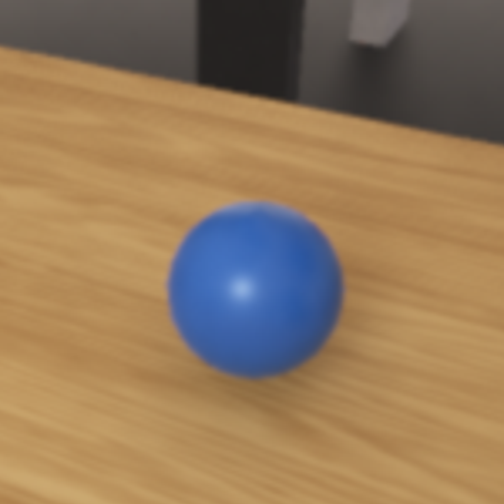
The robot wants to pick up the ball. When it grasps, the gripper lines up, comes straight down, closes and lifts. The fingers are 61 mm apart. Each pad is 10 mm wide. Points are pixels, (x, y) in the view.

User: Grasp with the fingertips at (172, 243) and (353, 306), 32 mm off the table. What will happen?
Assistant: It's held firmly, and lifts cleanly.
